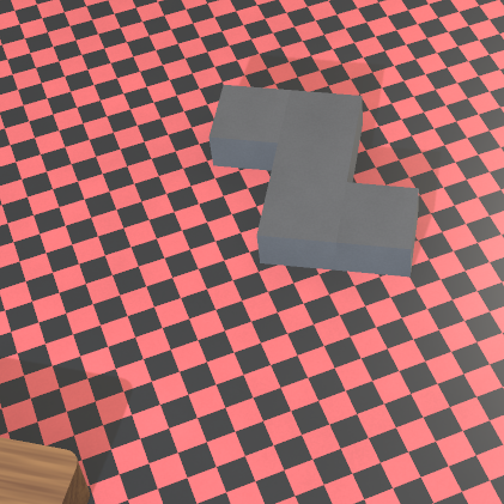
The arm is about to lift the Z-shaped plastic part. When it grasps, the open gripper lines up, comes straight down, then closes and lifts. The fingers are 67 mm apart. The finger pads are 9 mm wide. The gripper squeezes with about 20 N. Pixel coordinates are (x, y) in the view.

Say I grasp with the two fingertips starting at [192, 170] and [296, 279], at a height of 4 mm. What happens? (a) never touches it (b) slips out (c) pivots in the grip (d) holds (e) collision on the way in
b
